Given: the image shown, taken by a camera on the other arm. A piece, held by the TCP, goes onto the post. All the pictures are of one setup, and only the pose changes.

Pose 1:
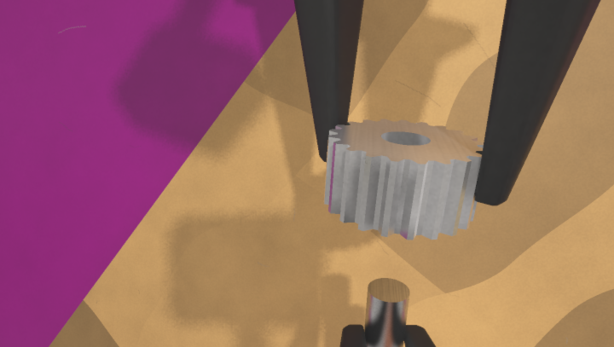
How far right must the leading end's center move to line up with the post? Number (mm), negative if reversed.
0.3
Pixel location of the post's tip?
(388, 289)
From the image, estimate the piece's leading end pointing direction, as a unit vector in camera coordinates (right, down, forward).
[-0.03, 0.92, 0.40]
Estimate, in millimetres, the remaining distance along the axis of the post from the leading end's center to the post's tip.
23.7 mm

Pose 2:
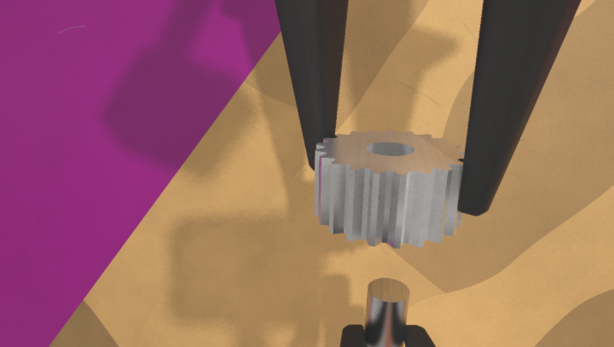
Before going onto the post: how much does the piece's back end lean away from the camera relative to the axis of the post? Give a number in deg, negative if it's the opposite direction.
0
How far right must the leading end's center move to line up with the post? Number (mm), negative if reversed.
2.7
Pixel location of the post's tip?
(388, 289)
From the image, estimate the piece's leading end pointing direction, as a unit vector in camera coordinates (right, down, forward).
[0.01, 0.92, 0.38]
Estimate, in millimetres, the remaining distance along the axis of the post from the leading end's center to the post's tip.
20.6 mm

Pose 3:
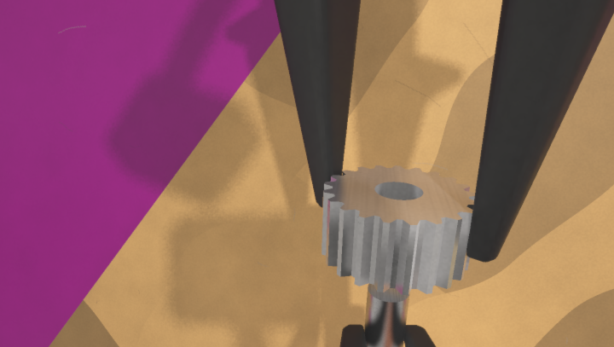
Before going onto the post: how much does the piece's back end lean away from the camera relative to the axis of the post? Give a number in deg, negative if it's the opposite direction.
0
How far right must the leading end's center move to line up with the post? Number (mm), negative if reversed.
0.0
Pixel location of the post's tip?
(388, 289)
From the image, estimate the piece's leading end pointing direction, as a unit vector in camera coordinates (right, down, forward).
[0.00, 0.92, 0.39]
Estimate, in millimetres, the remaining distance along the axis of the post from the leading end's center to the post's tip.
11.4 mm

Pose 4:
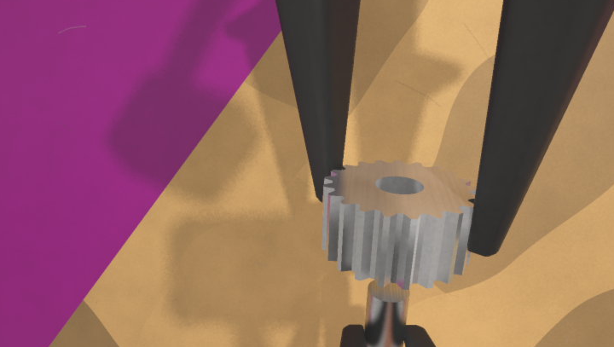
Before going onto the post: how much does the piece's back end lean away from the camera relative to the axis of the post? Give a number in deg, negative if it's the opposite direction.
0
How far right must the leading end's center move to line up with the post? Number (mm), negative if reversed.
0.0
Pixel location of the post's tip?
(388, 289)
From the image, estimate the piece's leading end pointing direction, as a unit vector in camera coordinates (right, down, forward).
[0.00, 0.92, 0.40]
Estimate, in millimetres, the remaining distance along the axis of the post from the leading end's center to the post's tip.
12.9 mm

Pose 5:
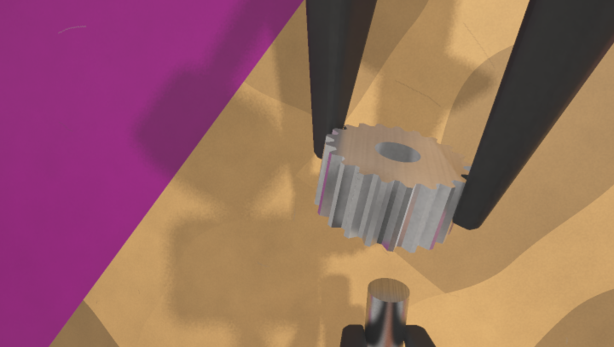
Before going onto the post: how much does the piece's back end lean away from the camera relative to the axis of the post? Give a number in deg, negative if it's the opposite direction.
-5
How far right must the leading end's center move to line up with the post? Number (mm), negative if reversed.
3.8
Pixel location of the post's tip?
(388, 289)
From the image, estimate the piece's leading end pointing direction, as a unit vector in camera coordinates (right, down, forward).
[-0.13, 0.85, 0.50]
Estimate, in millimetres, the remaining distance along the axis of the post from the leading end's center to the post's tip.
19.4 mm

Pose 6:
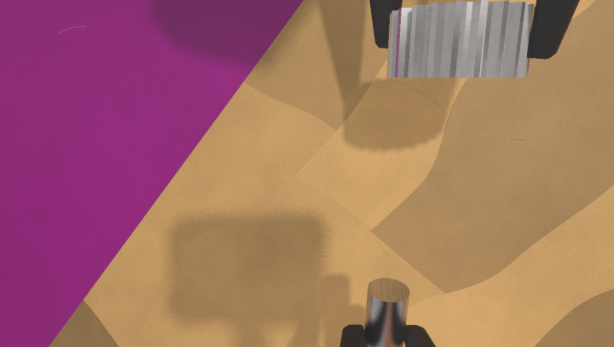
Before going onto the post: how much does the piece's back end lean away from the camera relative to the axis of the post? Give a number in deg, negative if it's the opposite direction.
8
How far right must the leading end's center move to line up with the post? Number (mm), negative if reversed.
-10.1
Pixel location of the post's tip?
(388, 289)
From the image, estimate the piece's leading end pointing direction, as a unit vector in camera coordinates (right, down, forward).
[0.00, 0.97, 0.25]
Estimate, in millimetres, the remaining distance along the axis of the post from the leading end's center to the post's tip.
51.1 mm

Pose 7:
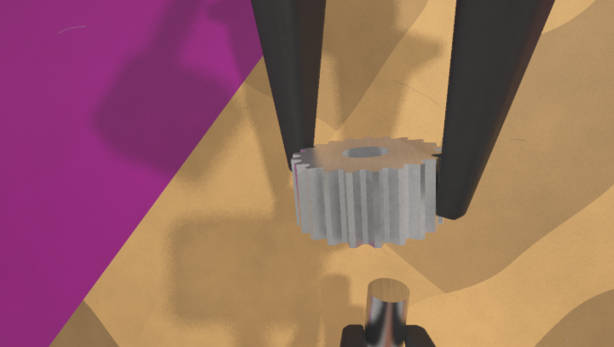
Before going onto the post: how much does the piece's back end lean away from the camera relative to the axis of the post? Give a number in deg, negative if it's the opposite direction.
4
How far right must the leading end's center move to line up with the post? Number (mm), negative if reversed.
6.9
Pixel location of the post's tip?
(388, 289)
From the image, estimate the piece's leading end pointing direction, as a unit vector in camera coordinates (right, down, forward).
[0.09, 0.95, 0.30]
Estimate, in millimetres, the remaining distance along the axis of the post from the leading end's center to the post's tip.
19.9 mm

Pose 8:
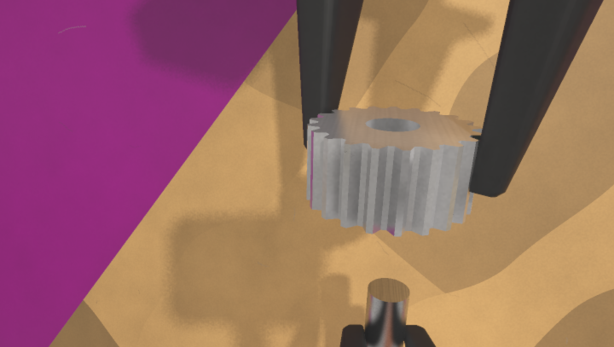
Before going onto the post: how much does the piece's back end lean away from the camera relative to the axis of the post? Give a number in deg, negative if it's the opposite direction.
0
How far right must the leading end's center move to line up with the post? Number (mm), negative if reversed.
2.7
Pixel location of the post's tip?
(388, 289)
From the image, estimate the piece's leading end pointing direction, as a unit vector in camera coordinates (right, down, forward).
[0.00, 0.92, 0.39]
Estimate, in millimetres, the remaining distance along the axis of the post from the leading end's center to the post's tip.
29.2 mm
